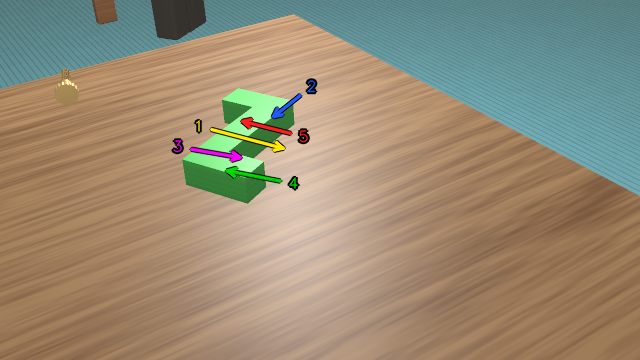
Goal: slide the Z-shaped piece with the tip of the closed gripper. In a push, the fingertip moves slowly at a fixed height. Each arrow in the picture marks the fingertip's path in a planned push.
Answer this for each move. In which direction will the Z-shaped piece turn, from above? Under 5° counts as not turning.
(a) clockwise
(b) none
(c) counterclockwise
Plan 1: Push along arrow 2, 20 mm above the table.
b
